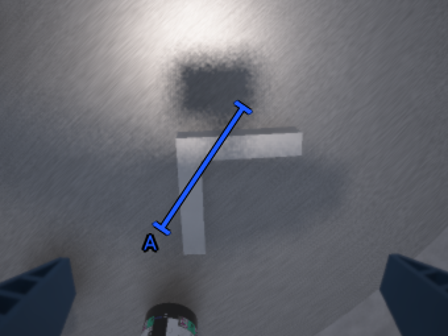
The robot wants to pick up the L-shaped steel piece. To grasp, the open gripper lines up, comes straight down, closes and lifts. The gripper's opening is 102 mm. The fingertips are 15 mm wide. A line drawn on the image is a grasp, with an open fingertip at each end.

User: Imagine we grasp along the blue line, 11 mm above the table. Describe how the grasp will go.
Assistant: It slips out as the fingers close.
